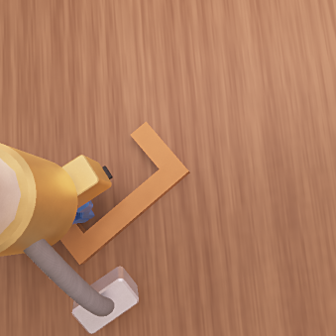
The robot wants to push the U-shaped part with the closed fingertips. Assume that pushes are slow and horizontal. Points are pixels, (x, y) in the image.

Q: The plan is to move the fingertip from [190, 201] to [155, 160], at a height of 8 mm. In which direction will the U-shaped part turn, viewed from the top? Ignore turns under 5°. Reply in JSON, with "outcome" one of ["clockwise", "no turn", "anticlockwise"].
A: {"outcome": "anticlockwise"}
